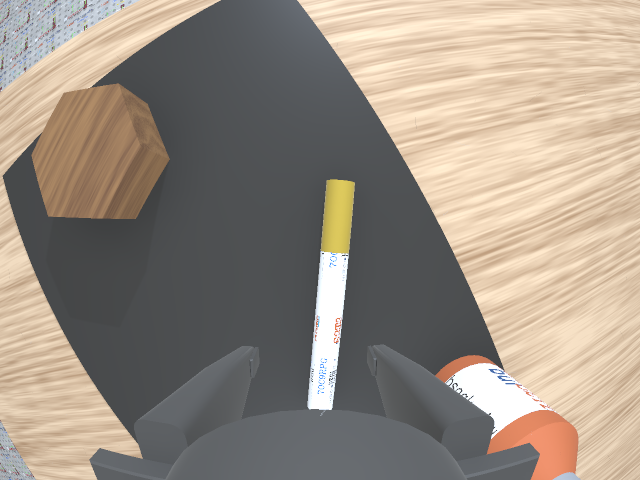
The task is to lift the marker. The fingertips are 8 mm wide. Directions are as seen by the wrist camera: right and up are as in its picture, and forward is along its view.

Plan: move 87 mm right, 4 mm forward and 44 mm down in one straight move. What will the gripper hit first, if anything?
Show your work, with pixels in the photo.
Path of the gripper's tip: (313, 355) to (478, 418)
Height above the table: 58 mm to 58 mm
After 61 mm, a finger hits the bottle at (515, 444).
Answer: The bottle

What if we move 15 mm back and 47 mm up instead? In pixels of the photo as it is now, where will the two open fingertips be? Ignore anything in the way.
(249, 249) and (374, 248)

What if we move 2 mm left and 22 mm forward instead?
(262, 340) and (357, 339)

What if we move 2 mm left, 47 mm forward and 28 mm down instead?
(270, 372) and (350, 371)

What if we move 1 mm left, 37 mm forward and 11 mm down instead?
(269, 350) and (355, 349)

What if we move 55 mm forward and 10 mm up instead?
(275, 308) and (355, 308)

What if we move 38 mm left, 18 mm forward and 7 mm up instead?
(194, 326) and (286, 329)

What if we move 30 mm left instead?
(195, 350) and (298, 354)
